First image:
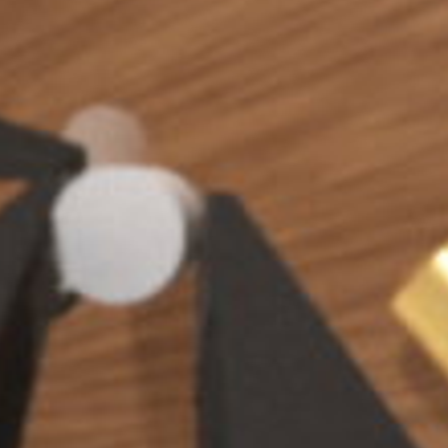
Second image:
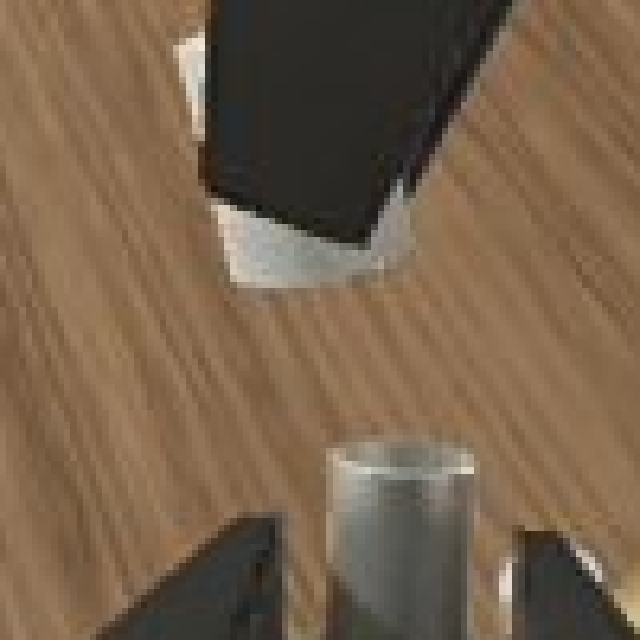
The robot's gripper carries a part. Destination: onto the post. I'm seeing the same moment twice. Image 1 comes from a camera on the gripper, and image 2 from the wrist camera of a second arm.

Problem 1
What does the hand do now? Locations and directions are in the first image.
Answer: Tilt the part's back end 13 degrees right and 10 degrees away from the camera, pivoting on its leading end. Move the part 11.3 mm left and 11.9 mm away from the camera. Then slide it straight on.

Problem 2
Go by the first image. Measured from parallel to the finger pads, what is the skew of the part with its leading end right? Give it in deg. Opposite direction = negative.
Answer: 10
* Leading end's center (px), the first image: [149, 227]
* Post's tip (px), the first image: [62, 253]
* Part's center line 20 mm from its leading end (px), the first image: [116, 235]
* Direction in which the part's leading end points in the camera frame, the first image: [0.10, 0.02, 0.99]
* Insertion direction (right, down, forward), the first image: [-0.06, -0.21, 0.98]
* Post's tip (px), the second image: [405, 455]
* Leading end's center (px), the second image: [323, 260]
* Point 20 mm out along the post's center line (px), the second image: [417, 214]
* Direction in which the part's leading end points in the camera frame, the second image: [0.14, 0.89, 0.43]
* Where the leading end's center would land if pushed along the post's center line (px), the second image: [318, 414]
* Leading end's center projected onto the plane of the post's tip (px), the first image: [152, 201]
